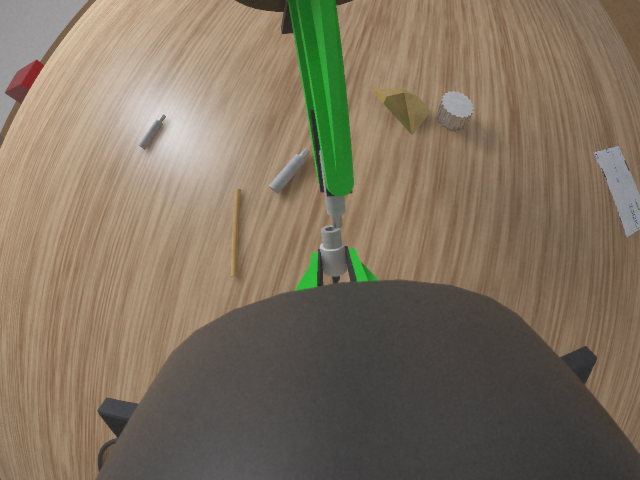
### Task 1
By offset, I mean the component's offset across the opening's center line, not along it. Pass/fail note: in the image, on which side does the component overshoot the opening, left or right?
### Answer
Right

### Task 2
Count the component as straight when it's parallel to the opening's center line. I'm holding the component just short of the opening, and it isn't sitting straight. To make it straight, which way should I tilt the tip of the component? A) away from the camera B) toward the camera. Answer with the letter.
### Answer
B
